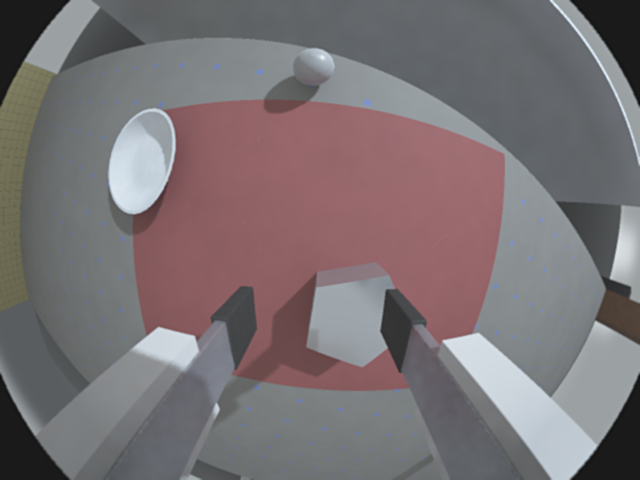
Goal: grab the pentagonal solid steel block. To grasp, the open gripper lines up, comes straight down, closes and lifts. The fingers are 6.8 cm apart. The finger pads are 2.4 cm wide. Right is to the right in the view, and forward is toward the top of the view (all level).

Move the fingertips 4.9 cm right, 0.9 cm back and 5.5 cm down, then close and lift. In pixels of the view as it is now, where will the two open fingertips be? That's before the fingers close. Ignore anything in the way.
(338, 289) and (419, 287)

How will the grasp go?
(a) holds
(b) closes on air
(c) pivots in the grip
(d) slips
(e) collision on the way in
e
